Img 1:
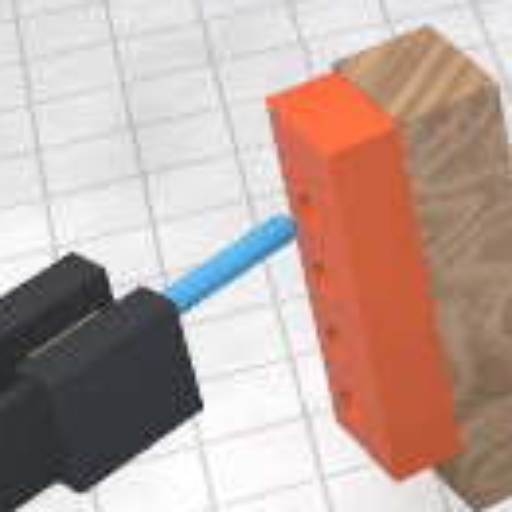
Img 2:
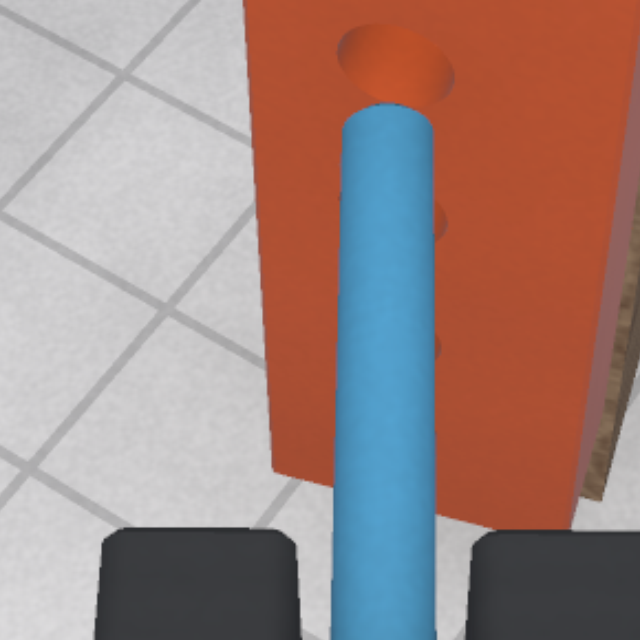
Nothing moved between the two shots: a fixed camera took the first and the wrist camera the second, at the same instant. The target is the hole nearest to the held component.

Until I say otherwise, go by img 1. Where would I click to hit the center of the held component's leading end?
(288, 224)
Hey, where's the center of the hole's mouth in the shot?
(308, 212)
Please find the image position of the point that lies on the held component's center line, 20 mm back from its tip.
(194, 287)
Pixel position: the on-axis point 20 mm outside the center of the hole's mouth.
(196, 260)
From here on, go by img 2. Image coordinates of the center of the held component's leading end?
(387, 122)
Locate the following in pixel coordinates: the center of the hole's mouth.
(395, 66)
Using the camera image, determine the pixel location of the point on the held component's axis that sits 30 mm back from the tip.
(383, 598)
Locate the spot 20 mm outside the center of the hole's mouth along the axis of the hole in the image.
(291, 341)
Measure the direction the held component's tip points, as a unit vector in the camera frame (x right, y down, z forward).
[0.00, -0.81, 0.59]
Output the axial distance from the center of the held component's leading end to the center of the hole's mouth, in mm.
4.0 mm
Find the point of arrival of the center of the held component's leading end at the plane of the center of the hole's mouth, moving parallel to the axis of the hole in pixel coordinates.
(407, 70)
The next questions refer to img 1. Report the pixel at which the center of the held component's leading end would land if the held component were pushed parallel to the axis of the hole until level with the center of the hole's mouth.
(310, 215)
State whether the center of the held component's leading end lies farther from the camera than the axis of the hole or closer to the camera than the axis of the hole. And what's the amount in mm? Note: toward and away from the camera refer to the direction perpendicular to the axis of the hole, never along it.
closer, 0.5 mm
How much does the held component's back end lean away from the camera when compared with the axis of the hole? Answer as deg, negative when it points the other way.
-12
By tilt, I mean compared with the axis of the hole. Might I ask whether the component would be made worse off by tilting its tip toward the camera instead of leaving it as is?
No
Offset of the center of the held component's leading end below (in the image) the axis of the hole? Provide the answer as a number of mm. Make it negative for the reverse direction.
+0.6
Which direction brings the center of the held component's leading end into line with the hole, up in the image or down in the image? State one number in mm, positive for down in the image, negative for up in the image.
-0.6
